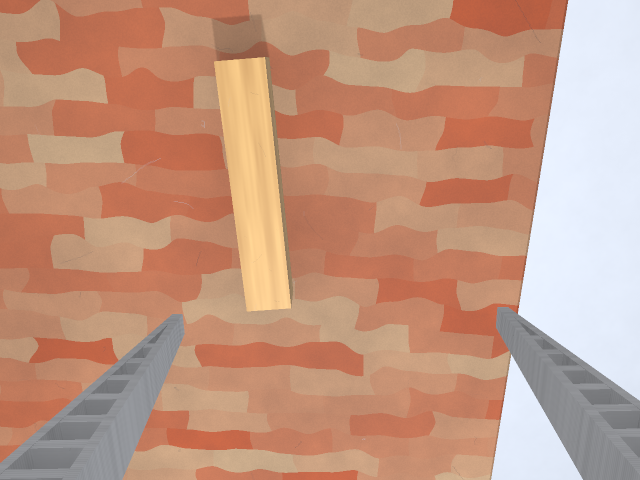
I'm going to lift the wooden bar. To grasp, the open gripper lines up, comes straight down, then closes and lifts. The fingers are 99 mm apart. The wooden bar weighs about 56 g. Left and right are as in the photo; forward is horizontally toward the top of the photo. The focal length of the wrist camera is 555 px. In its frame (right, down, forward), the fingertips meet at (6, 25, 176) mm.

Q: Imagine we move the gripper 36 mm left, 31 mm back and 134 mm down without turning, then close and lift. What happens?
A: The fingers miss it, and close on air.

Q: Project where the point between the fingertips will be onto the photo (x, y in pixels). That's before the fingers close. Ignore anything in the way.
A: (266, 264)

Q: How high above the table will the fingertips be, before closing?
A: 30 mm

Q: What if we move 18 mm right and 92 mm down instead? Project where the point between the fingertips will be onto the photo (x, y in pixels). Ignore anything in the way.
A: (370, 233)

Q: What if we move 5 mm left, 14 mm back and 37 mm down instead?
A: (324, 311)
